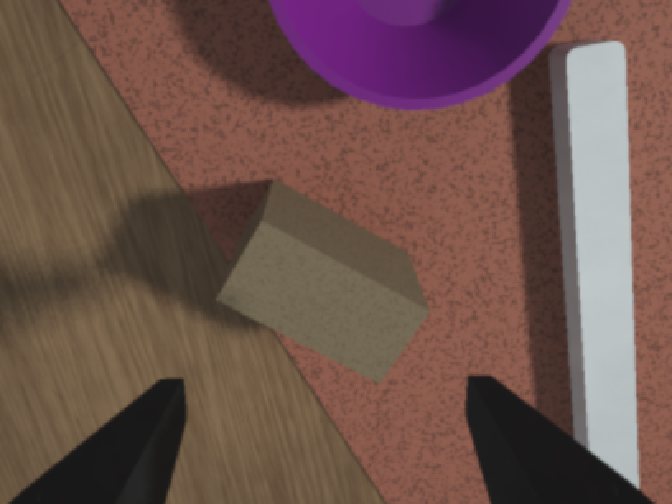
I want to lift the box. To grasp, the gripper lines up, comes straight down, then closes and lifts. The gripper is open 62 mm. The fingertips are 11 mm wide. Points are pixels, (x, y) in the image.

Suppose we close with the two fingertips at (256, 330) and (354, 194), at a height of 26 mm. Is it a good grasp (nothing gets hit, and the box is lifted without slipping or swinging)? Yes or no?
Yes
